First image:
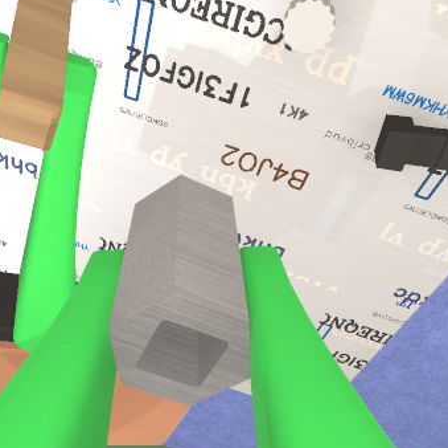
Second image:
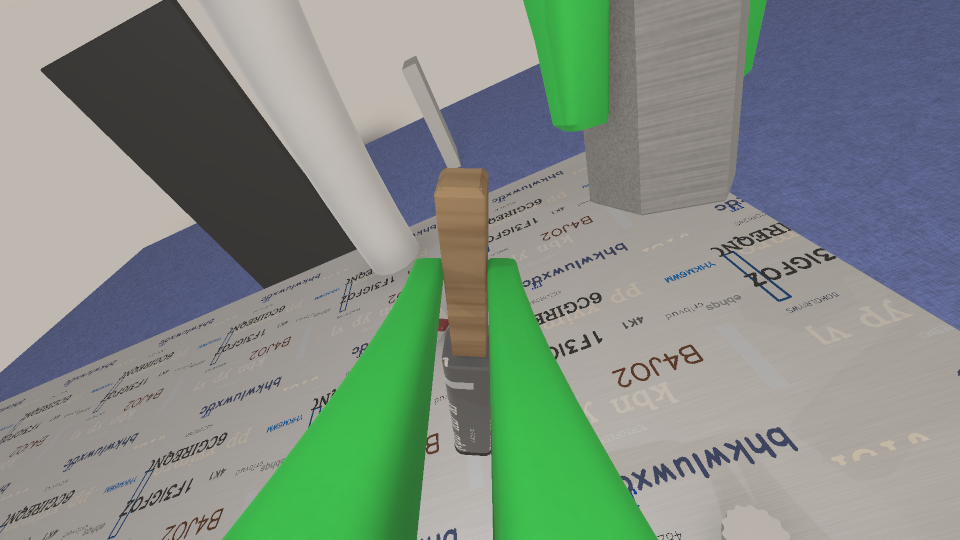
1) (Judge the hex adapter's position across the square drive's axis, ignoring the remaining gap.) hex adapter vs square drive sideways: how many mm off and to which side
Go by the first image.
27.7 mm, right
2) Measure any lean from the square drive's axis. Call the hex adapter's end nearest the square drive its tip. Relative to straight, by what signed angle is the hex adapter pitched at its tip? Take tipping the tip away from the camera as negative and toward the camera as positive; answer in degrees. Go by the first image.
-20°
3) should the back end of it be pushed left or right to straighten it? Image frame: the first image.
right
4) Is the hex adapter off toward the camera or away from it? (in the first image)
away
